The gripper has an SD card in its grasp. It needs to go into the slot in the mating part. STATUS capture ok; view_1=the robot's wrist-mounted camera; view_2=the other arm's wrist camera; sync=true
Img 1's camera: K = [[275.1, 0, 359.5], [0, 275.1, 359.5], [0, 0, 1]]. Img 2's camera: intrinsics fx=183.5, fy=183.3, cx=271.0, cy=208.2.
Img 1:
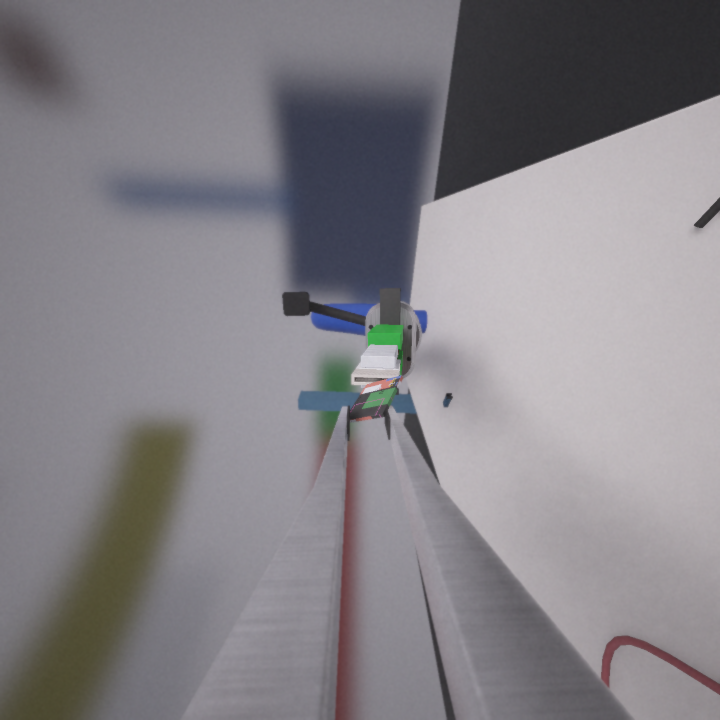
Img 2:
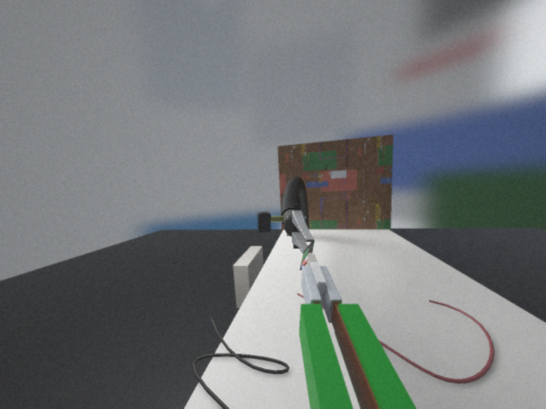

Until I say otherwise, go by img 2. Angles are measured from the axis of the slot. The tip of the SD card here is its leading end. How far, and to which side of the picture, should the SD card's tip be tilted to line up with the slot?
21° to the right
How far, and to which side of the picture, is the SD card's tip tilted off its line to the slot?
21° to the left
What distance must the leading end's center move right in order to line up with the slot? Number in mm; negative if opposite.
5.2
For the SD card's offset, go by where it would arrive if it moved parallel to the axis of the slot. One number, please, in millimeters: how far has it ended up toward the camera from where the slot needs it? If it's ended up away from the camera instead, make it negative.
-5.7 mm
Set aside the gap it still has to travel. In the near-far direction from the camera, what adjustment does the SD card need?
Move it nearer the camera.
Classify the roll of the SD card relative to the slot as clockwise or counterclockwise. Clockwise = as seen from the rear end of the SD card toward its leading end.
Counterclockwise
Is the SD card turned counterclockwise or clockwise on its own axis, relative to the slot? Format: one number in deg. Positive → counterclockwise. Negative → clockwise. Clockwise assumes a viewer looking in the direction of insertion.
25
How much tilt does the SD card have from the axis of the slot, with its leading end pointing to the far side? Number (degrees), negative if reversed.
8
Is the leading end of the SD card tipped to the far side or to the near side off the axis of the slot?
Far side
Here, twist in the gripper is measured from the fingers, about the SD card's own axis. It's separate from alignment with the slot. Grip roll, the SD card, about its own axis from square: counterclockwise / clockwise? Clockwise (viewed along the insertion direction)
Counterclockwise
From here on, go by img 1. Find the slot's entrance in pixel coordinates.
(374, 380)
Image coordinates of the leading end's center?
(384, 381)
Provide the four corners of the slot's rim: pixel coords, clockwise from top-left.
(354, 377), (394, 378), (394, 383), (354, 381)
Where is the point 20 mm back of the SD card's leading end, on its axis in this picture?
(371, 403)
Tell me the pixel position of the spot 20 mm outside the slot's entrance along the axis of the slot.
(369, 391)
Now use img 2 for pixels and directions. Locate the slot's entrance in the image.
(310, 265)
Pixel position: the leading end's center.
(305, 264)
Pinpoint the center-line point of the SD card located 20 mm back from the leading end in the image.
(307, 252)
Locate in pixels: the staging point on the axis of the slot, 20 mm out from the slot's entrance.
(306, 254)
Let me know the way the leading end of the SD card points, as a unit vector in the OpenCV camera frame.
[-0.31, 0.51, -0.80]
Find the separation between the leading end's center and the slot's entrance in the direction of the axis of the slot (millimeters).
10.4
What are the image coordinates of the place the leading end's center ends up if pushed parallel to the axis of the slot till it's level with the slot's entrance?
(306, 270)
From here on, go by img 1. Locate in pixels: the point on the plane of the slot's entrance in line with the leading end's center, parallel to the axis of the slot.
(385, 375)
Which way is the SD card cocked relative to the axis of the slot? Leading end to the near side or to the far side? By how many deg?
22° to the near side
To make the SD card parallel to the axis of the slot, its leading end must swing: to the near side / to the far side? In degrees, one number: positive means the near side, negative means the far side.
-22
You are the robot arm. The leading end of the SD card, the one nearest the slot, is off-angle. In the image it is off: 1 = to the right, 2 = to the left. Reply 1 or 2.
1
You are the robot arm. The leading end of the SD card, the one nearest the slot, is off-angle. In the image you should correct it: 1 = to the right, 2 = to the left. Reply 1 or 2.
2
